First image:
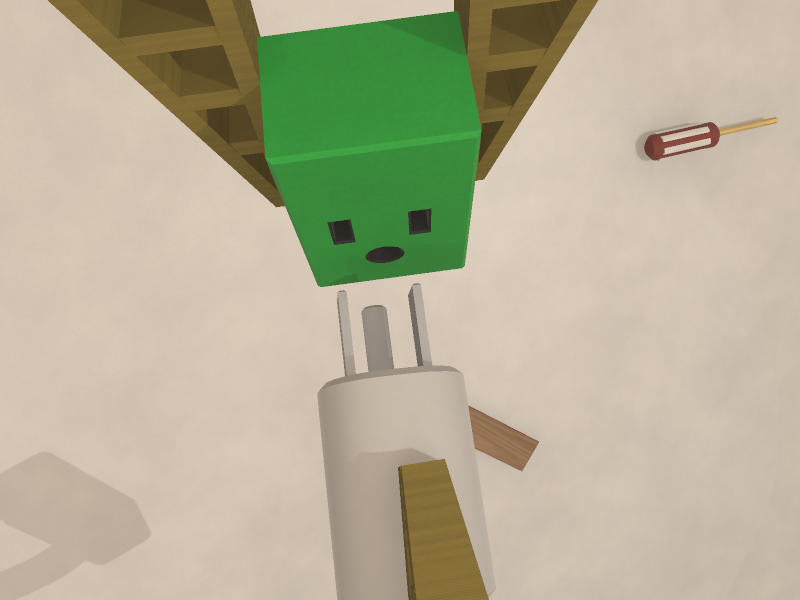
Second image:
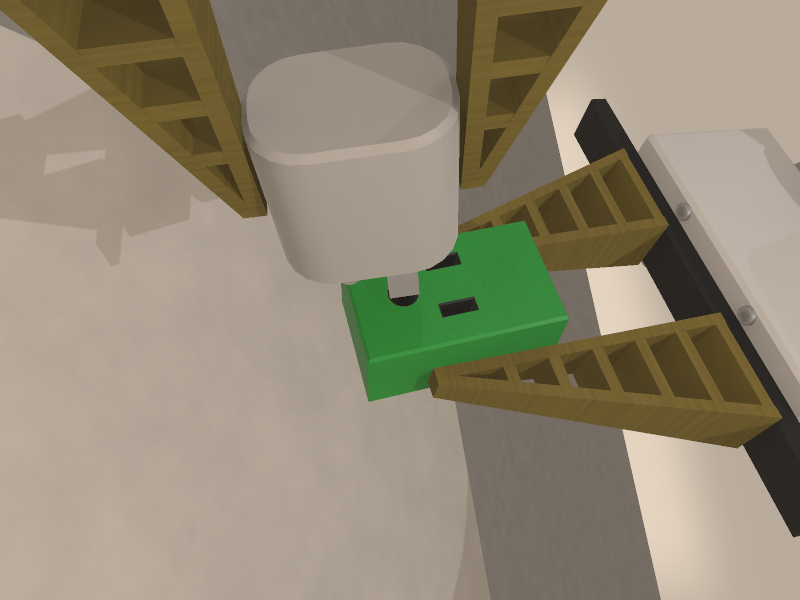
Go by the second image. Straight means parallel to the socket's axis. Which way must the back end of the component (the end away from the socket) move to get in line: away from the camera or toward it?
Away from the camera
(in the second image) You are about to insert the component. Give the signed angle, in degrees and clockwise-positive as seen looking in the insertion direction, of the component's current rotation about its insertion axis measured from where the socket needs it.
+7.5°
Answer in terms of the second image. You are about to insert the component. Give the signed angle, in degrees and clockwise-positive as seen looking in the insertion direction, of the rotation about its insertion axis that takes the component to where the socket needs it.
-7.5°
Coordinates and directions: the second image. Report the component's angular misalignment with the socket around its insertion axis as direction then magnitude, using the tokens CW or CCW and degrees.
CW 7.5
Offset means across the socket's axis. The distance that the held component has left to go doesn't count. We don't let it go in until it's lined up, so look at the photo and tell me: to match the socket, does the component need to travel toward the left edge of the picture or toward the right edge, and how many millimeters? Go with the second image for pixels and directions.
Toward the right edge, 12 mm
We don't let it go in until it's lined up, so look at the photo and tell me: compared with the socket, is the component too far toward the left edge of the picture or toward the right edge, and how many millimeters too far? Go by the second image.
Toward the left edge, 12 mm
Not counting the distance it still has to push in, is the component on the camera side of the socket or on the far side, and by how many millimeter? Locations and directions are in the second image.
On the camera side, 1 mm.
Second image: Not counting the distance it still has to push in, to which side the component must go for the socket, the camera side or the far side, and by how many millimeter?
To the far side, 1 mm.
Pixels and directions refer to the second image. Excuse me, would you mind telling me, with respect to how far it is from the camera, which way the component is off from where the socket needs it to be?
Too near the camera
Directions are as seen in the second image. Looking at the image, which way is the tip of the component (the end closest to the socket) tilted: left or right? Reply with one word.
right
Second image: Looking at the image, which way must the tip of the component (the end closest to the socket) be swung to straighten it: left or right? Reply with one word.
left
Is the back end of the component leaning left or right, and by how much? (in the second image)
Left, 5.2°
